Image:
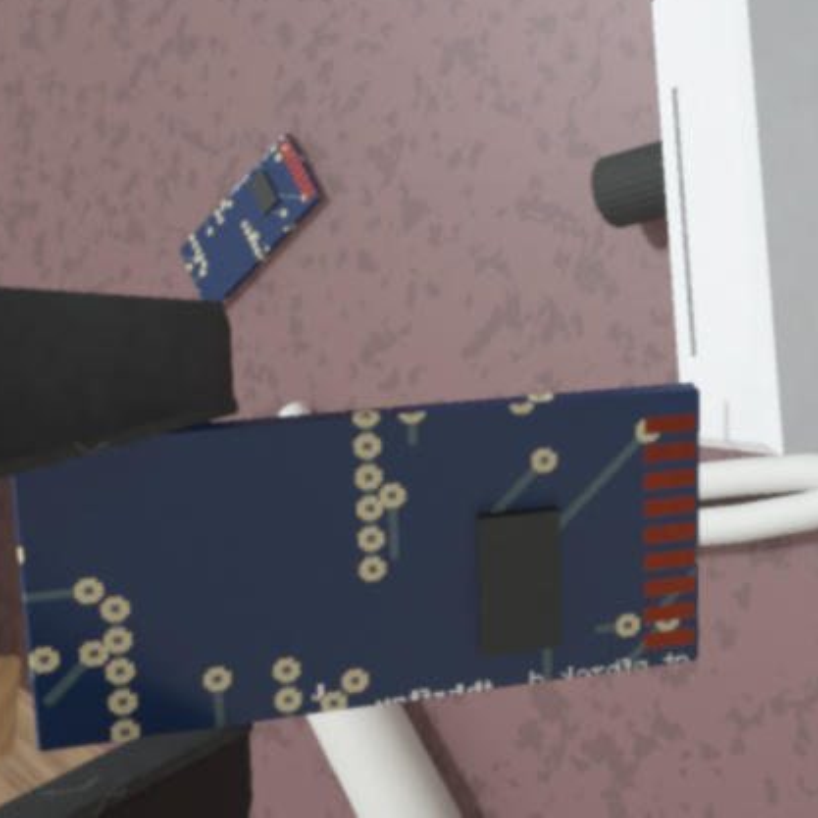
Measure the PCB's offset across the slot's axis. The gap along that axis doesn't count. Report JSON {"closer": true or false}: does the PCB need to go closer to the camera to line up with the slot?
{"closer": false}
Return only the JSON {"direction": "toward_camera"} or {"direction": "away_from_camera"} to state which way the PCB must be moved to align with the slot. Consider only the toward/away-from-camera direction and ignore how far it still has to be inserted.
{"direction": "away_from_camera"}
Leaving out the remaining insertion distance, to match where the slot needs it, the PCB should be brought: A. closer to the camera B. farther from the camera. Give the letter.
B
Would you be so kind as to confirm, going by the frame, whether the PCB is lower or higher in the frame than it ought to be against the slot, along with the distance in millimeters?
Lower, 22 mm
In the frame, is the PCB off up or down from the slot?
down
